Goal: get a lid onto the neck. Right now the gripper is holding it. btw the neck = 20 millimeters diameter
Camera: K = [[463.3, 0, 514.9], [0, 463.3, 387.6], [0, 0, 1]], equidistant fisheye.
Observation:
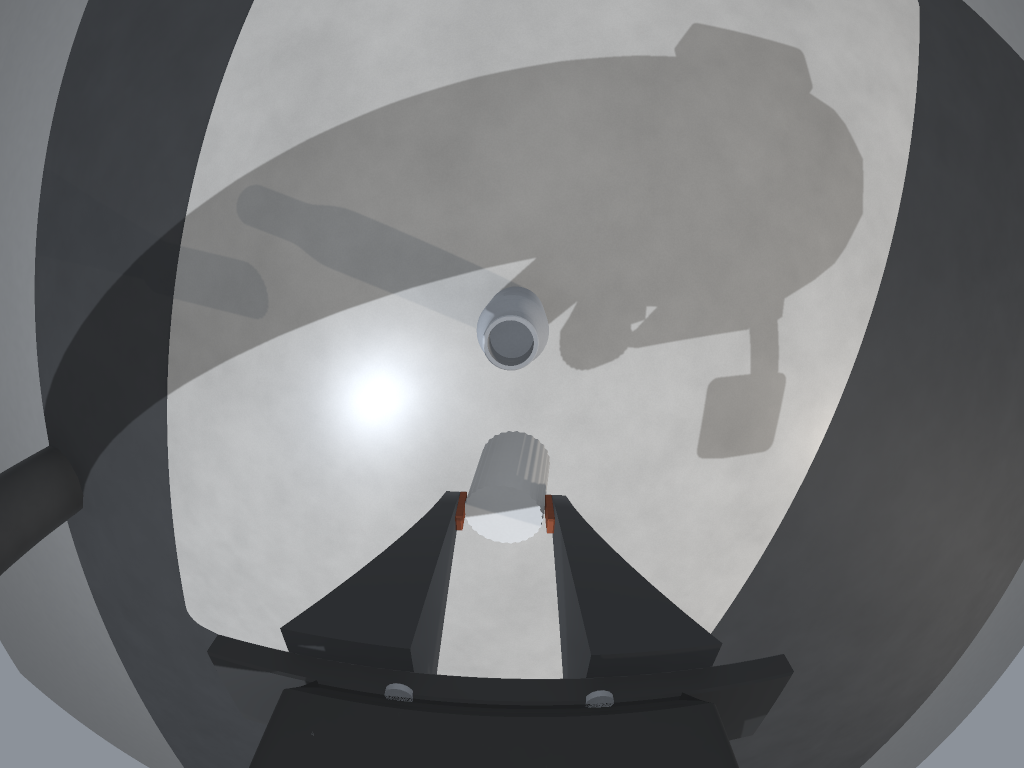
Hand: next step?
Swing the lid's tail end 5 deg right and 12 deg toward the camera, pivoting on its leading end. Shift the lid 5.6 mm left and 43.1 mm toward the camera. Then guide it straight on.
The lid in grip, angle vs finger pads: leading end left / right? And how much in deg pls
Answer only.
right, 7 deg
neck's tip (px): (510,343)
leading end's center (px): (515,459)
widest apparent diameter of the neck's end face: 54 px
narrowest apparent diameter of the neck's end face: 53 px
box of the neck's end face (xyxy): [483, 316, 537, 369]
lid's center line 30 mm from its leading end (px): (503,514)
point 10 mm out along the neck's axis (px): (509,348)
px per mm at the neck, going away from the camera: 2.8
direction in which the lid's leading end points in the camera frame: [0.13, -0.46, 0.88]
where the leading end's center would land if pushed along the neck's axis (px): (515,456)
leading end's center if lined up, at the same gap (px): (510,344)
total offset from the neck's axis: 43.5 mm
